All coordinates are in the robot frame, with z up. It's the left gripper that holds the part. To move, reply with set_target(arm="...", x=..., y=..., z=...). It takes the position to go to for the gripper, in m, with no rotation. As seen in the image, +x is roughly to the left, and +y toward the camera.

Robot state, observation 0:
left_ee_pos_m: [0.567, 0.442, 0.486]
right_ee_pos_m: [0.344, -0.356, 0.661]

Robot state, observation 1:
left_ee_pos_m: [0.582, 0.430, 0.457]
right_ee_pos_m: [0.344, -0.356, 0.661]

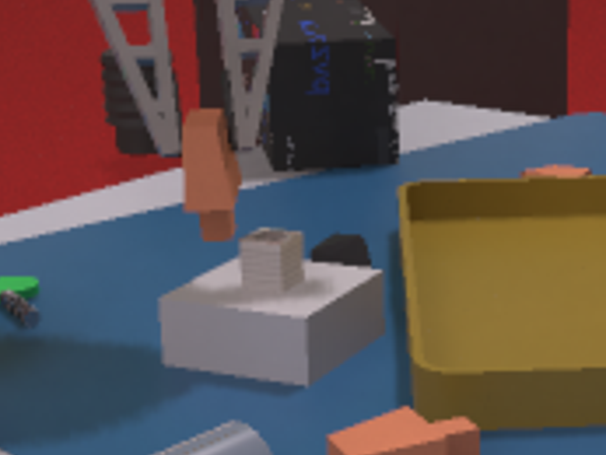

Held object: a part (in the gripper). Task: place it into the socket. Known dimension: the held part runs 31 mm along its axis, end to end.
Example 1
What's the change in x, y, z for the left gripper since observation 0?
[0.015, -0.012, -0.029]
